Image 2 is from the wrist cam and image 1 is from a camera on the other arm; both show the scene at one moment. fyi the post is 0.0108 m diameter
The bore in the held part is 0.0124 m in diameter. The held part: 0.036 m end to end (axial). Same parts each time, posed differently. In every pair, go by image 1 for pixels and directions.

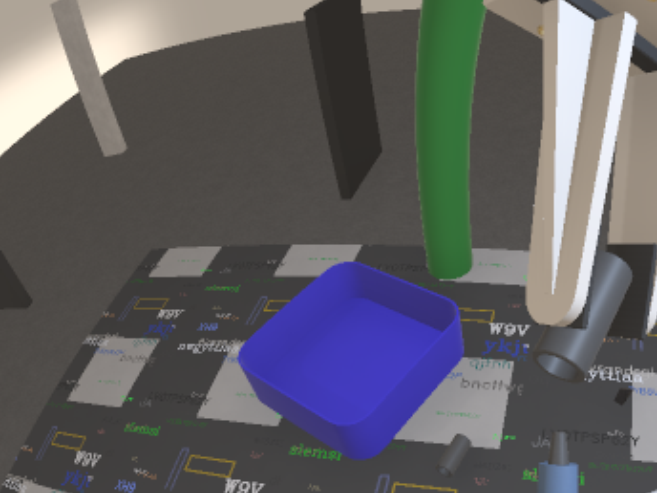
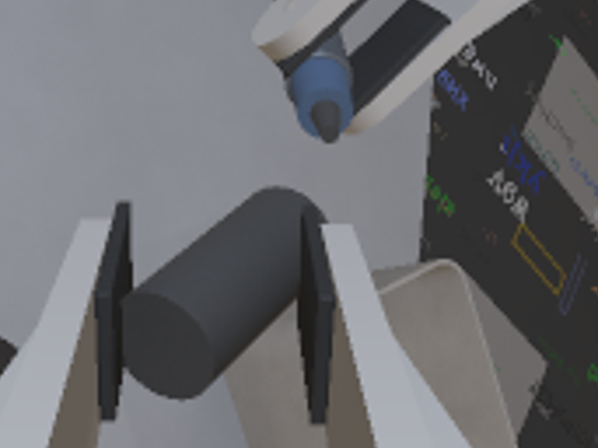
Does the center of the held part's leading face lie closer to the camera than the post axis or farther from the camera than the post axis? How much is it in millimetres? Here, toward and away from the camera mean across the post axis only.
Farther, 11.5 mm

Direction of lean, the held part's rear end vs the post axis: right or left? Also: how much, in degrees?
Right, 23°

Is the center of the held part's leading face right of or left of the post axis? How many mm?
Left, 0.8 mm

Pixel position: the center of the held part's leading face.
(558, 367)

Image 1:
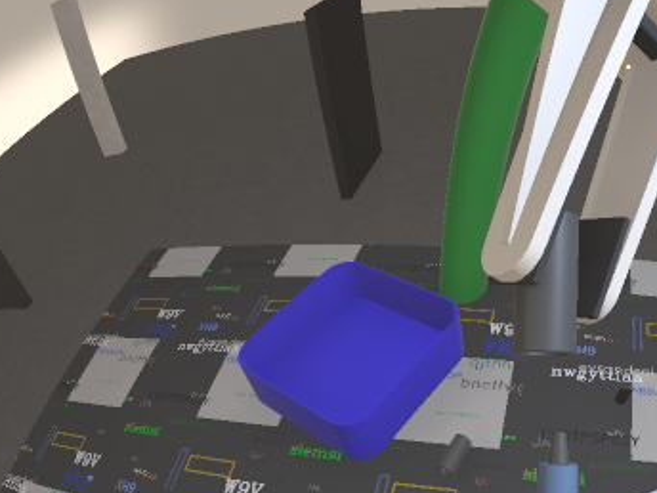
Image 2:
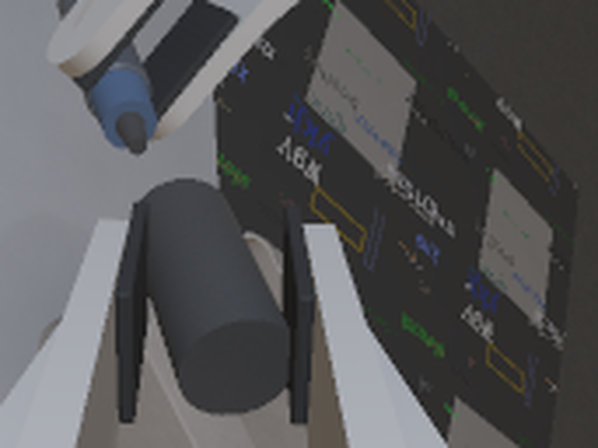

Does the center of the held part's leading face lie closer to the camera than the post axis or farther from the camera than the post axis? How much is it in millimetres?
Farther, 0.1 mm

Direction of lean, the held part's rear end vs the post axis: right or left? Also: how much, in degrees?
0°

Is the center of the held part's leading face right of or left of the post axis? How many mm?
Left, 4.4 mm

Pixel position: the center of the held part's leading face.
(544, 354)
